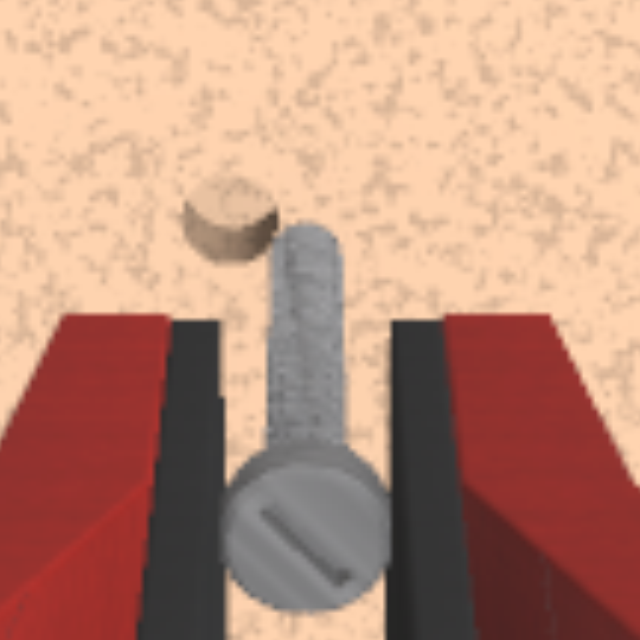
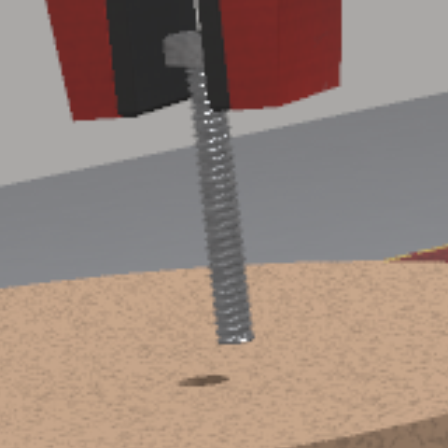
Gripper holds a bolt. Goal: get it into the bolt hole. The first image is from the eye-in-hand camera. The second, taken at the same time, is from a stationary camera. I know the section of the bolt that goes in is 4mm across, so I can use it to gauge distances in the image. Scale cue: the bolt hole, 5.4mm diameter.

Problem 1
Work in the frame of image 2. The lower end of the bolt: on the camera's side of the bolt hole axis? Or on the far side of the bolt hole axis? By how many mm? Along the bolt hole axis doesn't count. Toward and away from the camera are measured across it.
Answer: 2 mm to the camera's side

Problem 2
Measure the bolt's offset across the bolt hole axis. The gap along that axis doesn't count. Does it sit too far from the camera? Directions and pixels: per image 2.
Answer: No.
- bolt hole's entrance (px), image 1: (230, 220)
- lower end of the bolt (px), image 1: (306, 253)
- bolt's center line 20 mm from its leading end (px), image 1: (306, 423)
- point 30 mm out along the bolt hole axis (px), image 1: (213, 478)
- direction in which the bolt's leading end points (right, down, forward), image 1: [0.00, -0.49, 0.87]
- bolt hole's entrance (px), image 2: (202, 381)
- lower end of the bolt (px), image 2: (235, 341)
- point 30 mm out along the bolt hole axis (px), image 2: (169, 91)
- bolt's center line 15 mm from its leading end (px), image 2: (219, 195)
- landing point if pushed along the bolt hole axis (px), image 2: (240, 380)
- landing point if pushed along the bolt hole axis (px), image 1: (306, 224)
